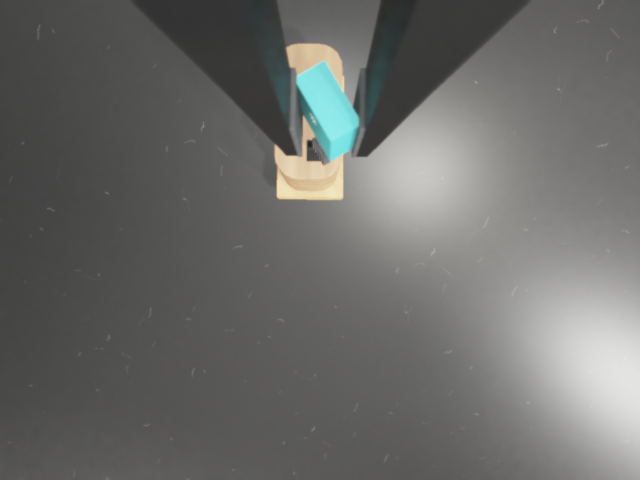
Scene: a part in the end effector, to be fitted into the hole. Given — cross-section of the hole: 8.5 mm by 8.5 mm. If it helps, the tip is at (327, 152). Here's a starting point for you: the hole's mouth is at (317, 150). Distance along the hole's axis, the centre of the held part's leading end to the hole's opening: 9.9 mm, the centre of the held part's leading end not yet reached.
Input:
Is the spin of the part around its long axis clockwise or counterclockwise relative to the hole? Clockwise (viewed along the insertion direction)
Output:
Counterclockwise
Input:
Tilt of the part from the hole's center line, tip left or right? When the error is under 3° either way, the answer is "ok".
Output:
ok
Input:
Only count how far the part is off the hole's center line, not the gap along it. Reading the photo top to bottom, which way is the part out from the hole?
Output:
Toward the bottom
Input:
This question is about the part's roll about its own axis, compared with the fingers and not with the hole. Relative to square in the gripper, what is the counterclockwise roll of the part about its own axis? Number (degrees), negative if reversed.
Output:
30.8
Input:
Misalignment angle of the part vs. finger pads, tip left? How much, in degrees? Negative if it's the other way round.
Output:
0.0
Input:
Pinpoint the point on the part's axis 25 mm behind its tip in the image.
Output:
(327, 136)
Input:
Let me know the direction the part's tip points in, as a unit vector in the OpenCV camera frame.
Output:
[0.01, 0.01, 1.00]
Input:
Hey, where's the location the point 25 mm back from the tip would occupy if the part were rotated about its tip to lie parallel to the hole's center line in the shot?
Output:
(328, 136)
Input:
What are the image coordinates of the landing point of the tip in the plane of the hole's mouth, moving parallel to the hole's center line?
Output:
(326, 157)
